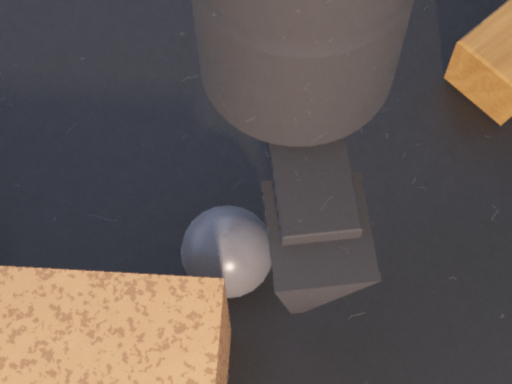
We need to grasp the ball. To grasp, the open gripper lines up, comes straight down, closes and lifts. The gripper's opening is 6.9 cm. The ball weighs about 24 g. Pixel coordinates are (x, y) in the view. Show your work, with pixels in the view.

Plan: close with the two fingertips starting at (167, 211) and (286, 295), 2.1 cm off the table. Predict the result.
Way in: clear.
The fingers overlap it by 2.1 cm from their tips.
Width at the pads: 4.1 cm
Once gripped, the pads press on it head-on.
Weight: about 24 g
Center of mass: (227, 251), 0.1 cm horizontally from the middle of where it's gripped
The pads can hold that.
Answer: It's held firmly, and lifts cleanly.
